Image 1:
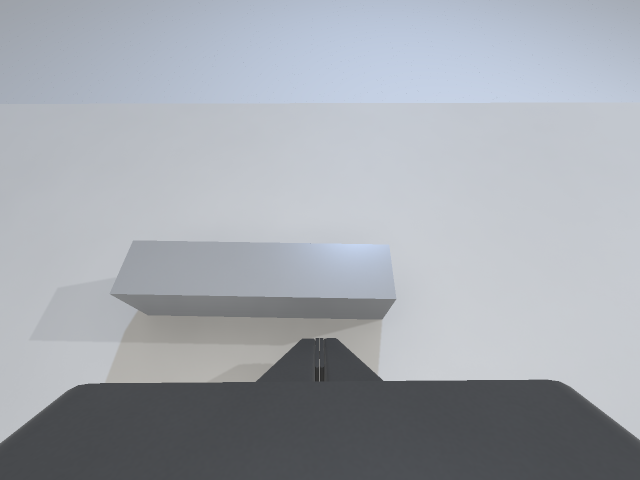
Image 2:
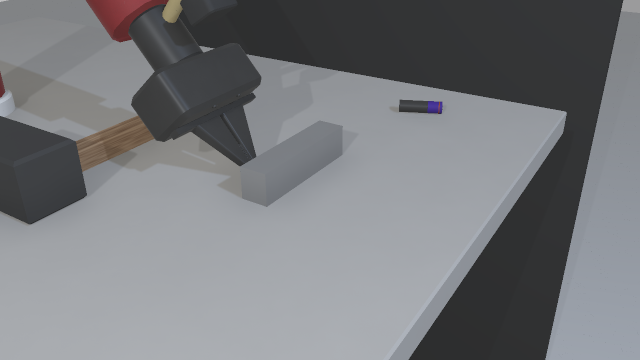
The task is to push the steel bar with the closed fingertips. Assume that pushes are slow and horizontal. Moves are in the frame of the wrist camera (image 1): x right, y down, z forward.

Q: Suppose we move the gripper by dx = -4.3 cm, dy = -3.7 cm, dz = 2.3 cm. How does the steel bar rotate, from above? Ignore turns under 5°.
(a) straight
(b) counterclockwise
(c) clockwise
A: a
